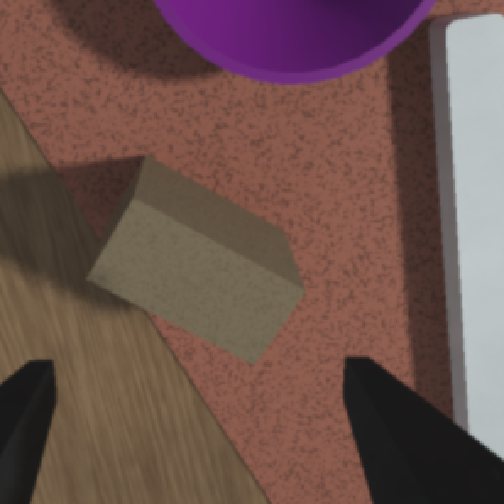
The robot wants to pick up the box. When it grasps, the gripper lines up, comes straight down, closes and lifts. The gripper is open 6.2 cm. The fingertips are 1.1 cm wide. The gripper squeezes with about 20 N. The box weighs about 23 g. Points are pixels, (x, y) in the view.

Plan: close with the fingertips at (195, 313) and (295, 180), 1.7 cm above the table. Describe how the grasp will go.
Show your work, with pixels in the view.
Way in: clear.
The fingers overlap it by 3.3 cm from their tips.
Width at the pads: 3.2 cm
Once gripped, the pads press on it head-on.
Weight: about 23 g
Center of mass: (196, 252), 1.5 cm horizontally from the middle of where it's gripped
The pads can hold that.
Answer: It's held firmly, and lifts cleanly.
